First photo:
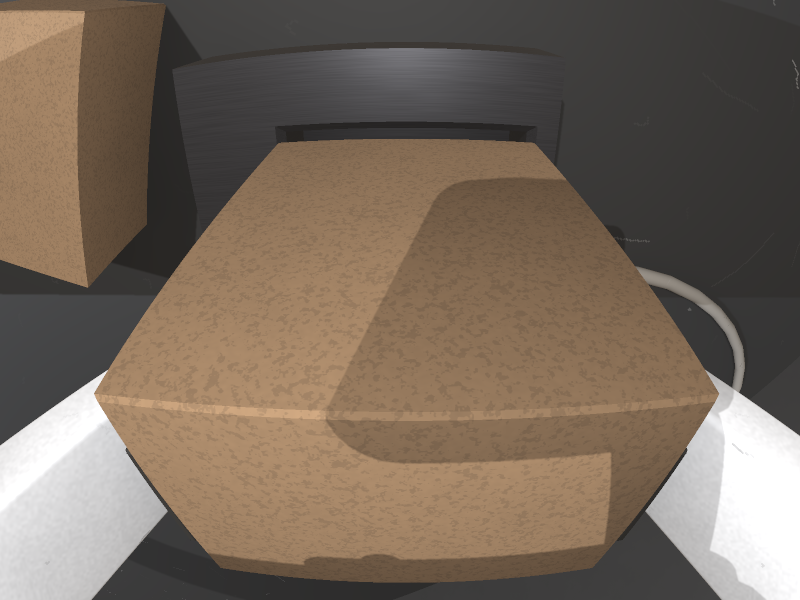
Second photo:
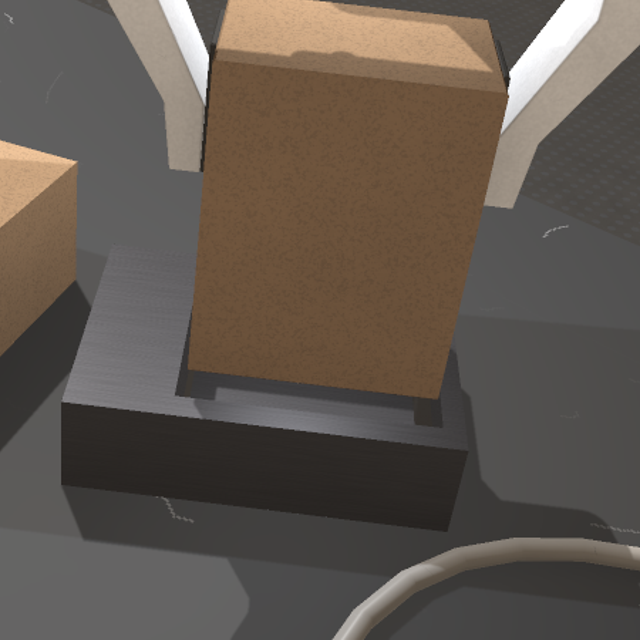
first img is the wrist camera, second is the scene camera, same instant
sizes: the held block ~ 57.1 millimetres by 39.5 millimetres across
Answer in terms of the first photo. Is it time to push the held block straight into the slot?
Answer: Yes. It's lined up and straight, so push it straight in.
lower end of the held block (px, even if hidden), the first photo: [406, 218]
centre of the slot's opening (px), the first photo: [406, 208]
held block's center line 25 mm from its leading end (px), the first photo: [406, 275]
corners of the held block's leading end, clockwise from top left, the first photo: [281, 144], [531, 144], [512, 285], [300, 285]
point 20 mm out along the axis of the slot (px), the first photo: [406, 246]
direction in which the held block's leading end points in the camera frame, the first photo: [0.00, -0.58, 0.81]
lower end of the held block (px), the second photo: [314, 335]
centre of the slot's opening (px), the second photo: [311, 354]
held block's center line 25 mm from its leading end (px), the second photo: [328, 247]
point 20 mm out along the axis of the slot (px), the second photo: [321, 286]
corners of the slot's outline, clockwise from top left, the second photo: [202, 294], [425, 320], [434, 421], [184, 391]
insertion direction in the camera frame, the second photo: [-0.09, 0.83, 0.56]
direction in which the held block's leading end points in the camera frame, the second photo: [-0.09, 0.83, 0.56]
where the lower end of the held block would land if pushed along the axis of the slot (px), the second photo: [311, 354]
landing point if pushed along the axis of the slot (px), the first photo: [406, 208]
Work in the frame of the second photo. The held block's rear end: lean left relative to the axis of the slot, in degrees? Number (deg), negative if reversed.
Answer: 0
